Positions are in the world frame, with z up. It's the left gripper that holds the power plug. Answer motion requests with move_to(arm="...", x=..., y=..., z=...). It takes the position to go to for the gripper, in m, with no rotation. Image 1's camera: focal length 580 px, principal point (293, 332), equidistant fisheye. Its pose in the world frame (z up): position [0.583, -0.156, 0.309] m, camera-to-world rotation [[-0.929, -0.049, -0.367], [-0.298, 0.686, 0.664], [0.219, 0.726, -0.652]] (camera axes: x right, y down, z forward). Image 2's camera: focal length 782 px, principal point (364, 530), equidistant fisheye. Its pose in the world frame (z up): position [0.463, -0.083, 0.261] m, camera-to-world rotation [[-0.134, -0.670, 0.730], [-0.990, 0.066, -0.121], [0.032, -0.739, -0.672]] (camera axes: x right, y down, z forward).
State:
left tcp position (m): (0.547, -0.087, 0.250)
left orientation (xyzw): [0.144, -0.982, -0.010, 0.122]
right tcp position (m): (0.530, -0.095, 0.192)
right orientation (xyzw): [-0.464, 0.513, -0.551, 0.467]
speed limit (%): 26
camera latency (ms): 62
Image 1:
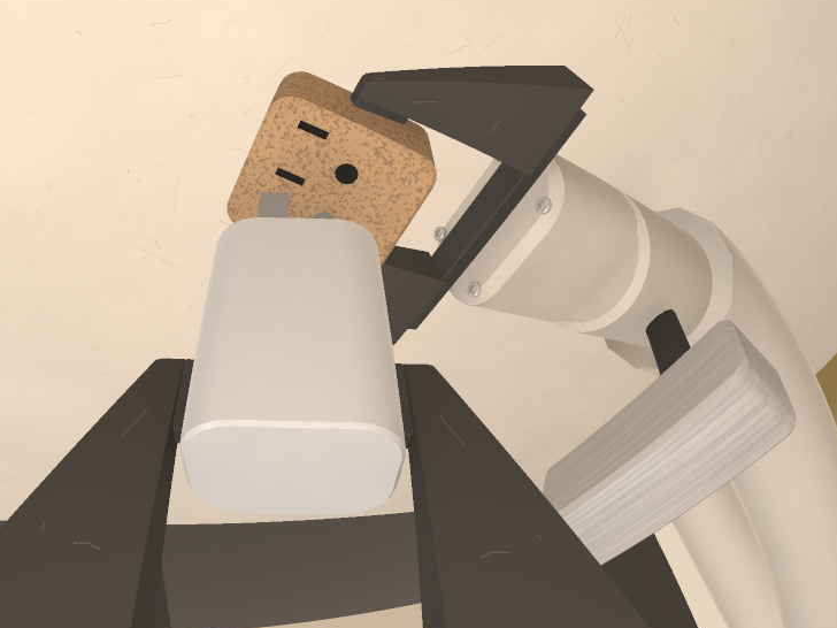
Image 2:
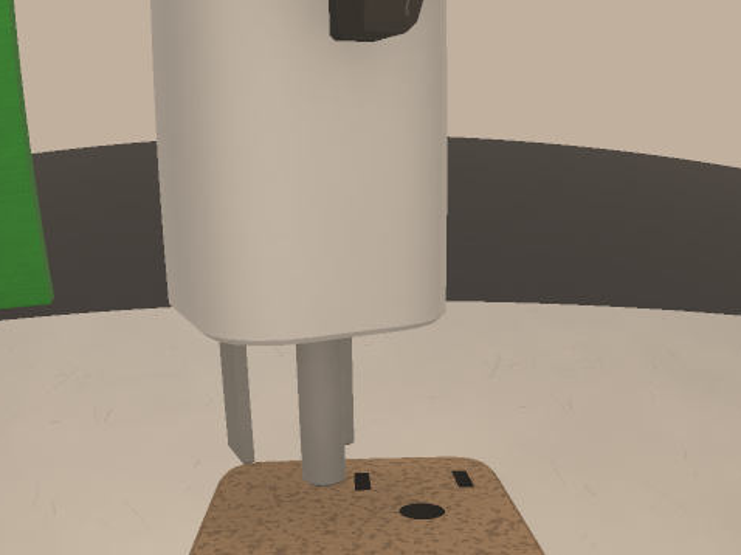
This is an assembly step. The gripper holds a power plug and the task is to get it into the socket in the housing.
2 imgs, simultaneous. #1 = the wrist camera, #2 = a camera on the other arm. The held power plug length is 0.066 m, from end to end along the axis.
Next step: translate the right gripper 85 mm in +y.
move_to(arm="right", x=0.530, y=-0.010, z=0.192)

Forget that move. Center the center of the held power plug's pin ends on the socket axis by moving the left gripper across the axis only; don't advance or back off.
move_to(arm="left", x=0.546, y=-0.100, z=0.250)
